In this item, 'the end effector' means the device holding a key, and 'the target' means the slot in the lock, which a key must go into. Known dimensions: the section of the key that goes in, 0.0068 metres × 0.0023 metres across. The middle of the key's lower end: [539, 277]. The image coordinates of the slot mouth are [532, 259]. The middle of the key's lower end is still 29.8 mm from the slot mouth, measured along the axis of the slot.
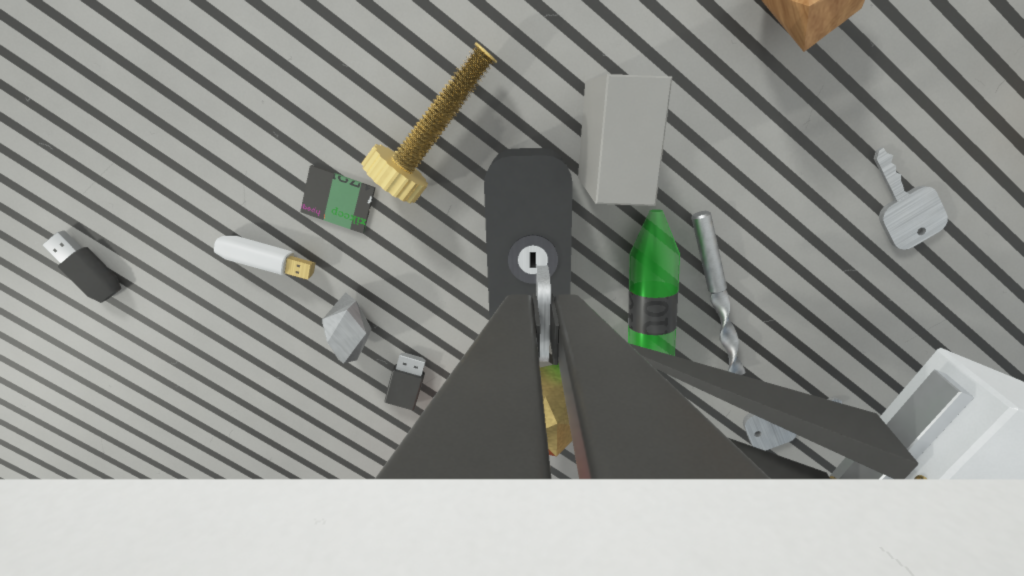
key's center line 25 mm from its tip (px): [541, 297]
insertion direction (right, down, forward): [0.03, -0.35, 0.94]
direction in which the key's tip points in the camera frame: [0.03, -0.28, 0.96]
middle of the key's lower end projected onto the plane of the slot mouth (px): [538, 254]
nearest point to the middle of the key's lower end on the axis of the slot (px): [533, 283]
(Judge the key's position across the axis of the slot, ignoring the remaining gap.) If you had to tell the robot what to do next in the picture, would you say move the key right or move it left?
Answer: I'd say move it left.
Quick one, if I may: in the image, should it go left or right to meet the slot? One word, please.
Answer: left
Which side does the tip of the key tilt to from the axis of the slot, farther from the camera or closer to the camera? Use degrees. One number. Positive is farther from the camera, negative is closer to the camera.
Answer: 3.9
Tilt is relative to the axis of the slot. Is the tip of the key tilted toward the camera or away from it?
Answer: away
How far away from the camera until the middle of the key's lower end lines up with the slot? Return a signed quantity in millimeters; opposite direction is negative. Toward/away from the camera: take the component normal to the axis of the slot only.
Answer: 2.1
